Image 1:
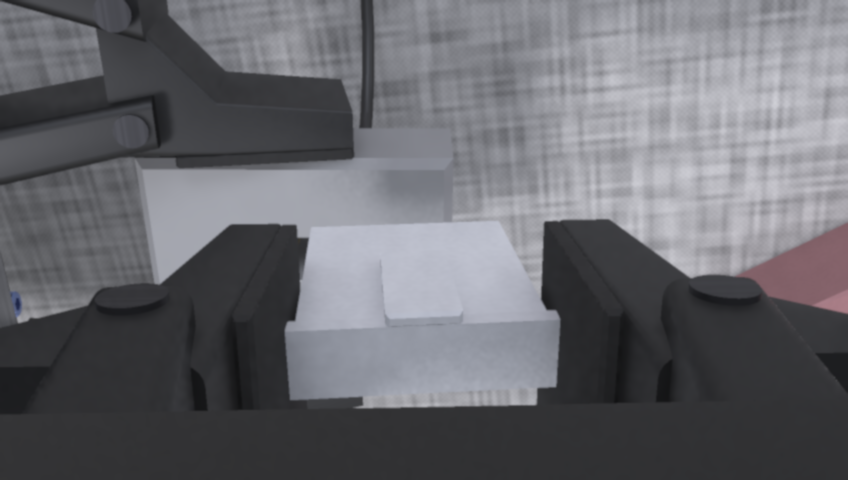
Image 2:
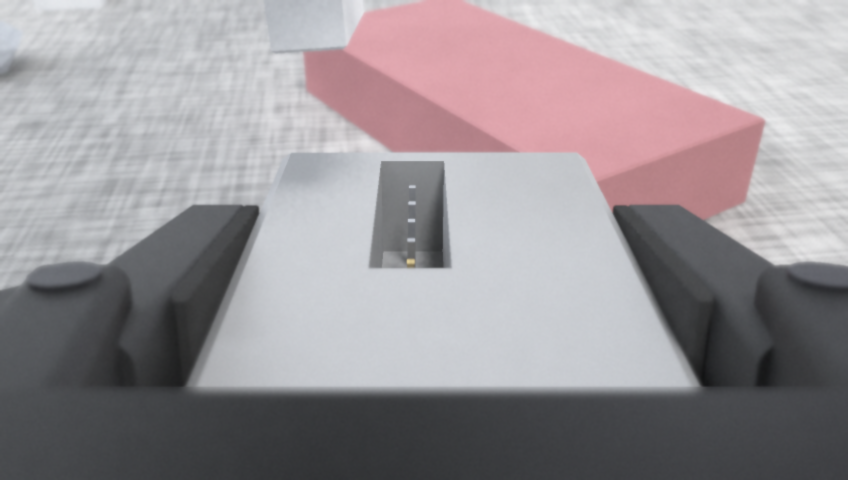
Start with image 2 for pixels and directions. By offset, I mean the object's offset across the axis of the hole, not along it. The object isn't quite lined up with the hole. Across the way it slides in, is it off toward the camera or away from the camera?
away
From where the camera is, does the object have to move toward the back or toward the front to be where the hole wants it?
front
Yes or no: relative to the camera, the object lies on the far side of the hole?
Yes
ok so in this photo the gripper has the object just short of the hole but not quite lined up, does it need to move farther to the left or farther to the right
farther to the right
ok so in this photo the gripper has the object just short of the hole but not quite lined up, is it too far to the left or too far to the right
too far to the left
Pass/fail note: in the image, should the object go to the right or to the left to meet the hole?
To the right
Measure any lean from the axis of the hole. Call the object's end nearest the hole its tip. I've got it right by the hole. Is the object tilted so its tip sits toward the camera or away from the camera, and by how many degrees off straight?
Tip toward the camera, 5°
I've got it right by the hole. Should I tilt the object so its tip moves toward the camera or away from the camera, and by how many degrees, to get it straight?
Tip away from the camera, 5°
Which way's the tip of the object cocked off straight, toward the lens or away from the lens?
Toward
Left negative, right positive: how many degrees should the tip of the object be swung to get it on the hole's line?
-3°
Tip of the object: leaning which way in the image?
Right
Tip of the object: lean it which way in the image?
Left
